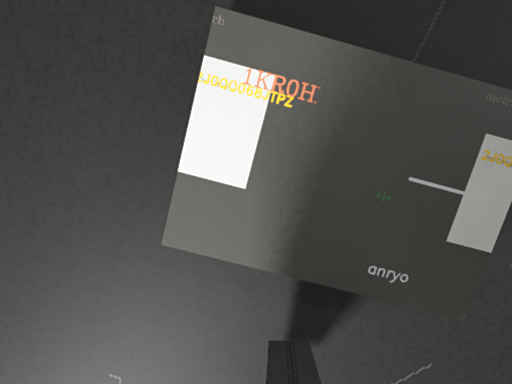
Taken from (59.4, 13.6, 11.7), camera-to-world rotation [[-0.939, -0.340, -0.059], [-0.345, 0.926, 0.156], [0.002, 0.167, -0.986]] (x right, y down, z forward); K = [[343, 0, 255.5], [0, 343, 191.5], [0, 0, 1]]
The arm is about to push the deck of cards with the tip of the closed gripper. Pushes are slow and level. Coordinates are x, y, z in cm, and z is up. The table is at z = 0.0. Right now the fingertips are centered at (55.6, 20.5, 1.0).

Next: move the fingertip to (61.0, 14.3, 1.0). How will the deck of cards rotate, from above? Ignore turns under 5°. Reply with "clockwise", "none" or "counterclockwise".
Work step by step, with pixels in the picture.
The push goes from (288, 363) to (197, 136).
In the picture, it goes mostly up.
The center of mass is at (341, 171).
The push's line passes left of the center of mass.
Pushing up, left of the center of mass, turns it clockwise.
Answer: clockwise
